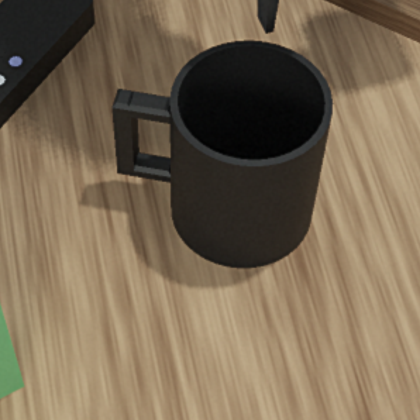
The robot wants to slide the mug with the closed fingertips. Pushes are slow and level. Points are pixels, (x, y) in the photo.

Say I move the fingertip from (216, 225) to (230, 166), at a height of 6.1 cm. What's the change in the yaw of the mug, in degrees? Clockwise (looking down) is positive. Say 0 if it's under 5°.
0

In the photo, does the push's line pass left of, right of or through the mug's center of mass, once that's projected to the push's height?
Through it

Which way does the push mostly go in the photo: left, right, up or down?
up
